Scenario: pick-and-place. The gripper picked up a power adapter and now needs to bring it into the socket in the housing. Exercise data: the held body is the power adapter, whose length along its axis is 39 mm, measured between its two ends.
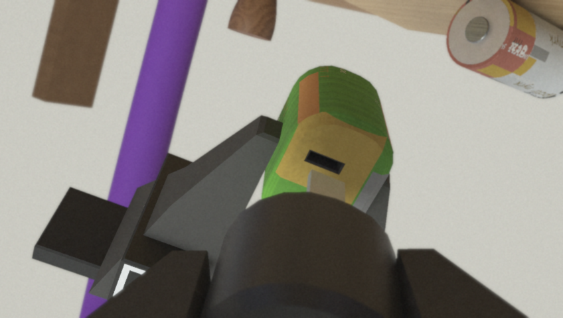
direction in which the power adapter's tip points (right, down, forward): [0.09, -0.47, 0.88]

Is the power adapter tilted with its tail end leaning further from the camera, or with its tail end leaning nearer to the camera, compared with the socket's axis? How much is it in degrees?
1° nearer
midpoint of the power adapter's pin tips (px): [311, 206]
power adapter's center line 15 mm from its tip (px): [307, 257]

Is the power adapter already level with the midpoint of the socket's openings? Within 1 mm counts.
no
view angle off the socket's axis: 32°
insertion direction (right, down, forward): [0.04, -0.49, 0.87]

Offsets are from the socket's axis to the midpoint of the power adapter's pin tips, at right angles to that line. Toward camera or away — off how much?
3.6 mm toward the camera.

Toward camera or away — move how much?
3.6 mm away from the camera.

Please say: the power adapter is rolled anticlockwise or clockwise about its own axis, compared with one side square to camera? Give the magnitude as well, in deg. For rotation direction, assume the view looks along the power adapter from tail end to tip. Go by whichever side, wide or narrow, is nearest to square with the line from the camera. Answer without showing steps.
20° clockwise
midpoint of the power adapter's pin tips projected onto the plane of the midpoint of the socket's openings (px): [311, 171]

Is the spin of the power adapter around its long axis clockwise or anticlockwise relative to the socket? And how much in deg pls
0°
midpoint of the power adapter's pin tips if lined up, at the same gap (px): [311, 222]

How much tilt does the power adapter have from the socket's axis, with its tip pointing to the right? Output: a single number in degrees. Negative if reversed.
2
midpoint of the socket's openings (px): [311, 187]

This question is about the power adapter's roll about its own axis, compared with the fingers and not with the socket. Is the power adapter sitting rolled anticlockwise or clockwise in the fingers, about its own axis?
clockwise
